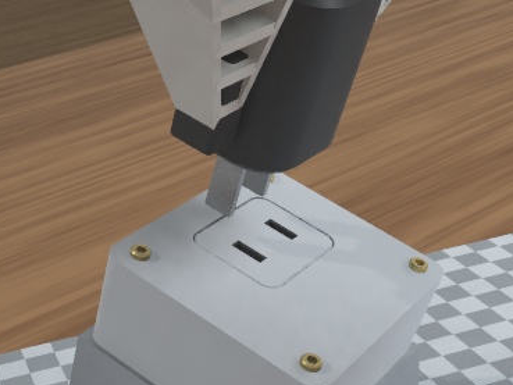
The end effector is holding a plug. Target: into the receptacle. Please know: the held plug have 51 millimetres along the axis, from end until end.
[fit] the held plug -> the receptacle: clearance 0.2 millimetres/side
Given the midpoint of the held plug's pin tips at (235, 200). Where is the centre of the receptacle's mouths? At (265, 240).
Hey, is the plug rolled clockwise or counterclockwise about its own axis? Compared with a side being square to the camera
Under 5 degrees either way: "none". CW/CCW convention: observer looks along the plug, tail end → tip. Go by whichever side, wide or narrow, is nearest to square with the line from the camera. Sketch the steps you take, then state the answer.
Across its tip, its midline runs from (223, 193) to (247, 207)
Square to the camera, that would run from (221, 196) to (249, 204)
So it's rolled about 26° clockwise
Answer: Clockwise
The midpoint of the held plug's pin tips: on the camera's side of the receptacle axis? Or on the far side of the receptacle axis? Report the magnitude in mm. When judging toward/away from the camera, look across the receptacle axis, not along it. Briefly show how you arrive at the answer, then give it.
Tip at (235, 200), receptacle at (265, 240)
Gap along the axis ≈ 6.5 mm
Pushed straight in, it lands at (228, 224)
Its miss has a component of 3.8 px away from the camera
Scale that way ≈ 2.62 px/mm
Offset = 3.8 / 2.62 = 1.5 mm
Answer: Far side, 1.5 mm
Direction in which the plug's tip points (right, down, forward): [-0.22, 0.74, 0.64]
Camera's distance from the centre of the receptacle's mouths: 21.4 cm
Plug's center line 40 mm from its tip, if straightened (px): (286, 22)
